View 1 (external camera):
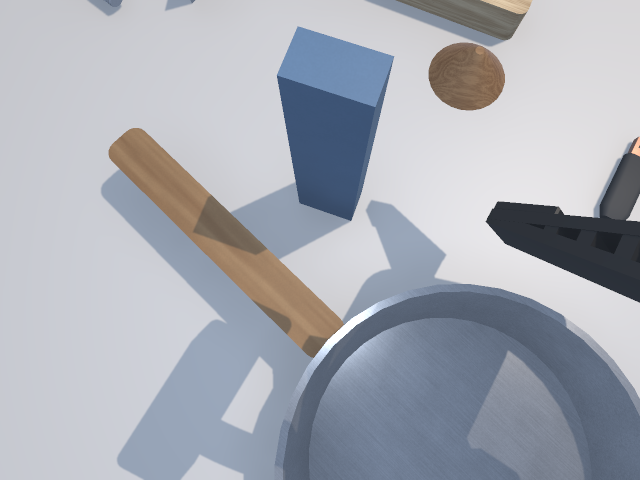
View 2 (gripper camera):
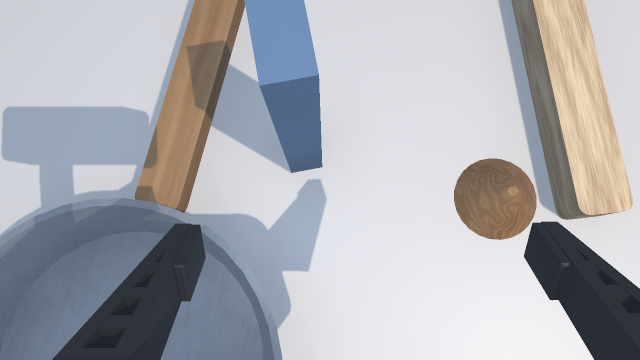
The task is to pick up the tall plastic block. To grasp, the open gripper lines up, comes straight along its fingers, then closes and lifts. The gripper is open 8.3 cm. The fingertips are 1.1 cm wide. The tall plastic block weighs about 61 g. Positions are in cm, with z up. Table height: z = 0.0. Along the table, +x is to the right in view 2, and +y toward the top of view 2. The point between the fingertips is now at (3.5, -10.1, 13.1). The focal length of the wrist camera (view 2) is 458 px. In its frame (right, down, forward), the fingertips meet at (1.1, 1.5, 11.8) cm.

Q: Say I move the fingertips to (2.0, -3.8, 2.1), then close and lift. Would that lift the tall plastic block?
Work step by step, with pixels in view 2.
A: Open fingertips: (235, 129) and (395, 128)
Their height above the table: 2.1 cm
Way in: clear.
The fingers overlap it by 3.6 cm from their tips.
Width at the pads: 1.8 cm
Once gripped, the pads press on it head-on.
Weight: about 61 g
Center of mass: (294, 105)
The pads can hold that.
Answer: Yes
